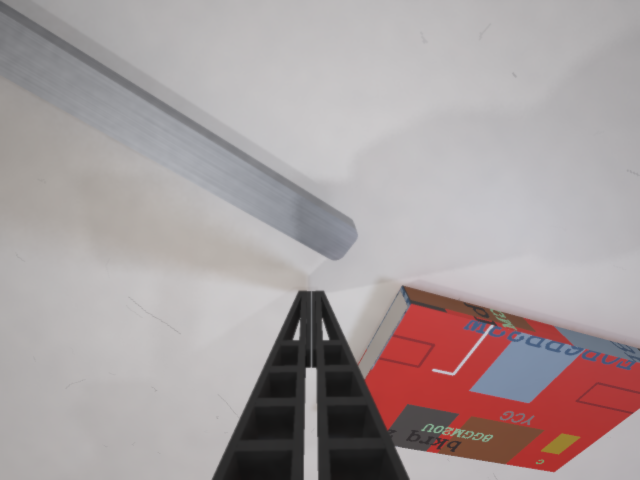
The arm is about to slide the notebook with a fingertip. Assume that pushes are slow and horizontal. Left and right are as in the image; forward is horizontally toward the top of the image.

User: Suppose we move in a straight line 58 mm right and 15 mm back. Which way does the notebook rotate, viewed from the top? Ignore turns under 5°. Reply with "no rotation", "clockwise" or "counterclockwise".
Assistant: clockwise
